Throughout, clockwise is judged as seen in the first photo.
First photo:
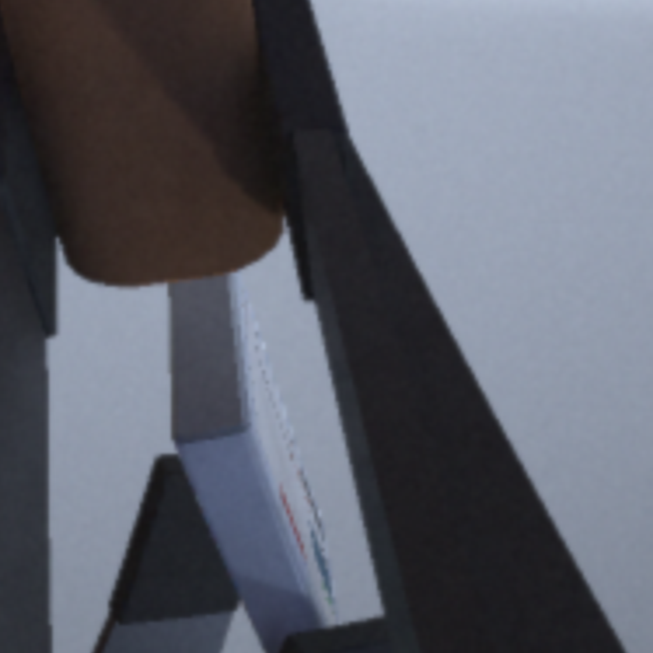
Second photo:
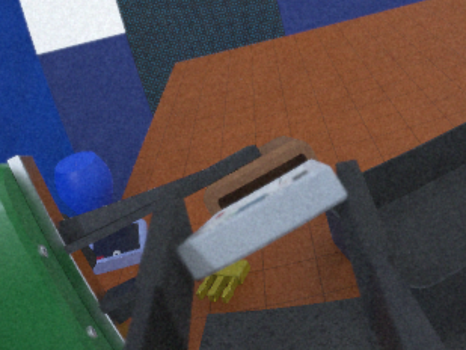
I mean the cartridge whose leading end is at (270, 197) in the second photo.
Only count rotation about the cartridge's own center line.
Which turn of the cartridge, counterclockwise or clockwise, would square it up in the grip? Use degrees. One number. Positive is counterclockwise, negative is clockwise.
22
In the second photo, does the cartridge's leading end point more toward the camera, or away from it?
away
